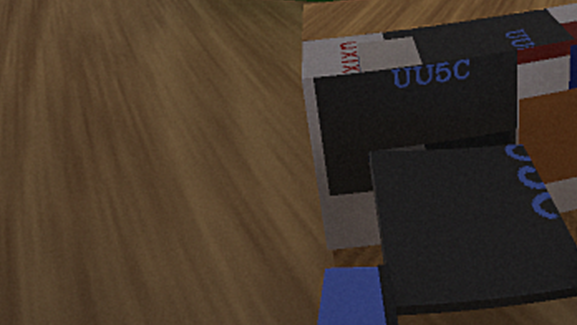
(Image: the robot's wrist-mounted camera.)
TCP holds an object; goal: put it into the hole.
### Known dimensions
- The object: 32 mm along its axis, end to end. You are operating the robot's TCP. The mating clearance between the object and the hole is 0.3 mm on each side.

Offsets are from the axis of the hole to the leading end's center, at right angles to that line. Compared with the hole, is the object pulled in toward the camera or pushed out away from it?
Pulled in

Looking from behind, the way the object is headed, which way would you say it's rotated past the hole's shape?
Clockwise.

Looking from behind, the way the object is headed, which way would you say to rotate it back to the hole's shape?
Counterclockwise.

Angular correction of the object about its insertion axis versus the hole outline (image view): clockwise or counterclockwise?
counterclockwise
